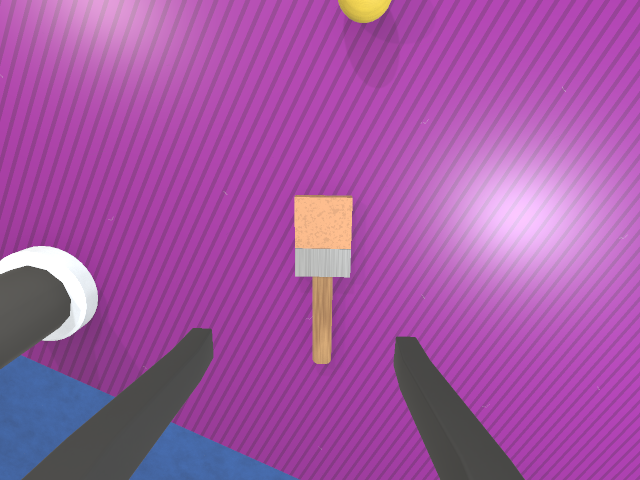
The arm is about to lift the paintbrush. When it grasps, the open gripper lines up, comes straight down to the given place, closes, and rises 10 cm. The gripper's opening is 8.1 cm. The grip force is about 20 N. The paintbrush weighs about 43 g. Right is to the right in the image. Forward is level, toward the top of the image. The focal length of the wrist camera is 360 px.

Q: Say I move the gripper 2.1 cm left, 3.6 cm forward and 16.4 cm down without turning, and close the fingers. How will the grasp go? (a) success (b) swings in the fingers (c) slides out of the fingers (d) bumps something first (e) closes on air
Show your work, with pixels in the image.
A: Open fingertips: [245, 201] and [340, 204]
Their height above the table: 0.8 cm
Way in: a finger hits the paintbrush at [340, 213].
Answer: d
